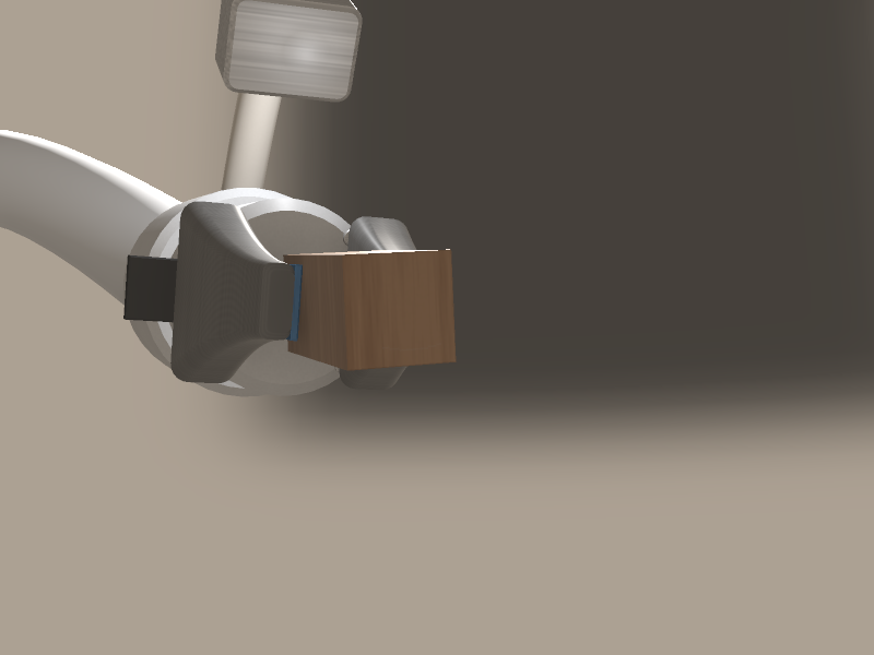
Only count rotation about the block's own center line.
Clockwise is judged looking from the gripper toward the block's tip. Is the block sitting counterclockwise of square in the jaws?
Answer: no
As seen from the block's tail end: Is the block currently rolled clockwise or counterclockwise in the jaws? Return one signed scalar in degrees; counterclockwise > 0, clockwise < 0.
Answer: -7
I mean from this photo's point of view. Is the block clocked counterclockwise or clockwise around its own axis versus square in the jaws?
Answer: counterclockwise
